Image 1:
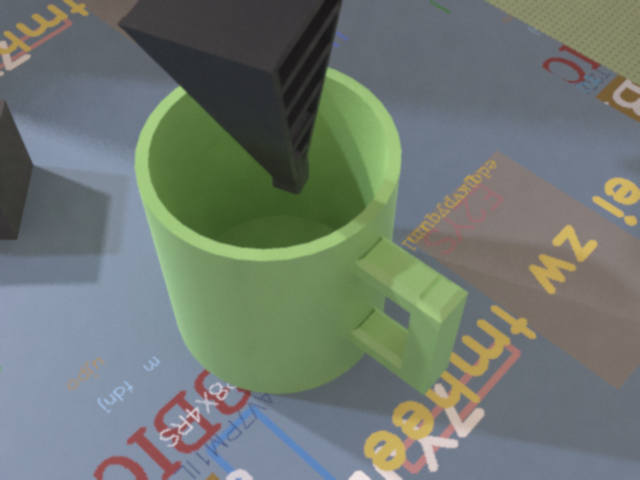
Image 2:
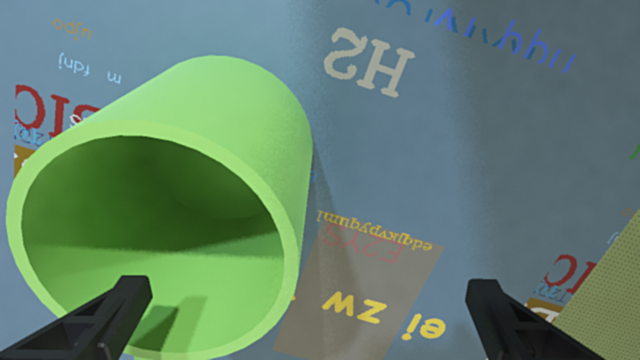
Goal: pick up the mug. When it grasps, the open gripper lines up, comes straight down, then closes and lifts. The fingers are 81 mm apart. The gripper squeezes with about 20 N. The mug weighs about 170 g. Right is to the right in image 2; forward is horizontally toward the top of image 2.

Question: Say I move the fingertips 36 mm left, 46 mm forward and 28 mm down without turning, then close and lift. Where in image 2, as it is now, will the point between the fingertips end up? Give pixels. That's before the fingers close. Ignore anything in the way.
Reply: (176, 84)

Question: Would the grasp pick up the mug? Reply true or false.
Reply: false

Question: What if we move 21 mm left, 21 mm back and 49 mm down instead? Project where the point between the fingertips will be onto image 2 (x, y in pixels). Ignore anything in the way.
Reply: (259, 245)
